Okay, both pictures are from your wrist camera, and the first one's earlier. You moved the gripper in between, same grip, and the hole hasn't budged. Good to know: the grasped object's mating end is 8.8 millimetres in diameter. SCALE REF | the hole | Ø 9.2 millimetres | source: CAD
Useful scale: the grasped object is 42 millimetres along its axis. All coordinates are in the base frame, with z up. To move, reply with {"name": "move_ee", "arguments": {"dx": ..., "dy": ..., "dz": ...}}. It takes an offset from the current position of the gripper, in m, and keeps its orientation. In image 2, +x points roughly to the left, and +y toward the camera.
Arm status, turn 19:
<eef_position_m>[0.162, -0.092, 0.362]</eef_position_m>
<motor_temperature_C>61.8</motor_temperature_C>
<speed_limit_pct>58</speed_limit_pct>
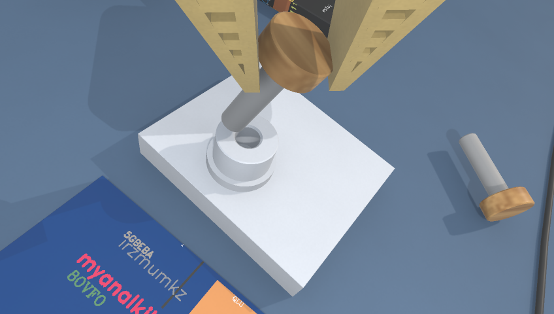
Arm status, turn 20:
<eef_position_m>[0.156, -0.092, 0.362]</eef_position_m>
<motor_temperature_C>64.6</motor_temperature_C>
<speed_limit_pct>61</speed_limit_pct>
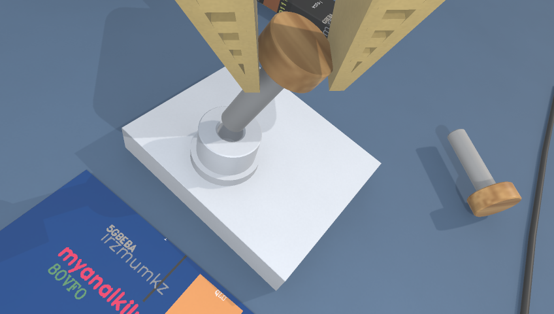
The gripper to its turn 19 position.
{"name": "move_ee", "arguments": {"dx": 0.006, "dy": 0.000, "dz": 0.000}}

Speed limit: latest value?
61%

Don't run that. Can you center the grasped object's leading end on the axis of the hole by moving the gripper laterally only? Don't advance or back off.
{"name": "move_ee", "arguments": {"dx": 0.000, "dy": 0.001, "dz": 0.000}}

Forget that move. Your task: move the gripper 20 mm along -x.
{"name": "move_ee", "arguments": {"dx": -0.020, "dy": 0.000, "dz": 0.000}}
